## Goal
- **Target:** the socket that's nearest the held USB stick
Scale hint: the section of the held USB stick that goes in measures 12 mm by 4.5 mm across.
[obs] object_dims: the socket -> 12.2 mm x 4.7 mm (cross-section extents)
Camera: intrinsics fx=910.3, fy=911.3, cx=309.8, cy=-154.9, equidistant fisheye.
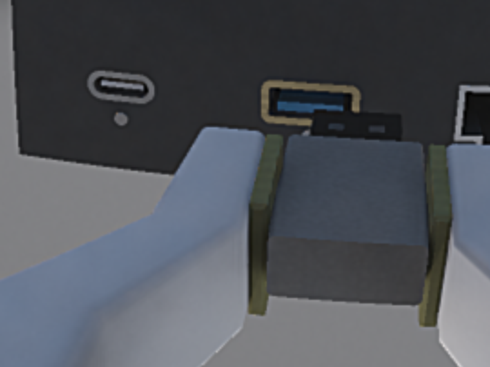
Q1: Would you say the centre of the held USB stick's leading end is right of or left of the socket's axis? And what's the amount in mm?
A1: 7 mm right

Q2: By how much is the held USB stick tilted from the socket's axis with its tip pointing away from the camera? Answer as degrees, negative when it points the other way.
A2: 0.3

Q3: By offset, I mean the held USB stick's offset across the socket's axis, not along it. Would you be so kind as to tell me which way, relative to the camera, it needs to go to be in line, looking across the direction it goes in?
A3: Away from the camera

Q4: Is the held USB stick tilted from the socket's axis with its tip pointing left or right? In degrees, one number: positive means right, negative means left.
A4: -0.1

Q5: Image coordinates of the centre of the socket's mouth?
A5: (310, 104)

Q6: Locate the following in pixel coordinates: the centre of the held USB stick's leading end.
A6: (356, 125)

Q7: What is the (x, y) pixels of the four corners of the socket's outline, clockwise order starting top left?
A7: (268, 86), (353, 92), (351, 122), (267, 116)

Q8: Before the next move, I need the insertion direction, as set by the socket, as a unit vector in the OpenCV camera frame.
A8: [0.08, -0.12, 0.99]

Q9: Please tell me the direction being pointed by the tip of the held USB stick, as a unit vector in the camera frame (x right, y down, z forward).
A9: [0.08, -0.12, 0.99]

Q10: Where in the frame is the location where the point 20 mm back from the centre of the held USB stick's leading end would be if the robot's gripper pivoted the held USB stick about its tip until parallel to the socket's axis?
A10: (351, 196)

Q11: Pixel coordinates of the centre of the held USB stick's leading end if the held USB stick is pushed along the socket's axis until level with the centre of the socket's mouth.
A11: (358, 100)
